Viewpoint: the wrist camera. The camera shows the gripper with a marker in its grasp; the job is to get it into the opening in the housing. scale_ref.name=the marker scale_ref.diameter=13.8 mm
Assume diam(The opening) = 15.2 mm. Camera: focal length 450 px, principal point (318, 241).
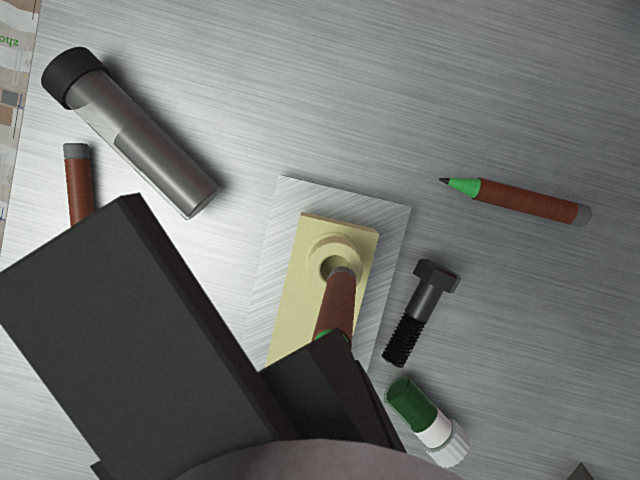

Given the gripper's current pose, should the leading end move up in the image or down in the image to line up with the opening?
up
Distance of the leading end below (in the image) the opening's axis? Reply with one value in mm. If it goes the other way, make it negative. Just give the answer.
3
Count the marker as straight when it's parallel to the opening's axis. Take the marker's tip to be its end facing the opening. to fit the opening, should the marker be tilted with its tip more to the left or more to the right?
left
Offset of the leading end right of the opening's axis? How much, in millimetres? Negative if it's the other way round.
3
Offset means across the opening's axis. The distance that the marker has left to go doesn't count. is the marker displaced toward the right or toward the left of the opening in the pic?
toward the right
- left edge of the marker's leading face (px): (330, 278)
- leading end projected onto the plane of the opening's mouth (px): (341, 275)
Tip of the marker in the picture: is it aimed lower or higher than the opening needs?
higher
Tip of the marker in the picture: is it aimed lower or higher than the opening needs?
higher
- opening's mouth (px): (335, 270)
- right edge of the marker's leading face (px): (354, 279)
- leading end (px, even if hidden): (342, 279)
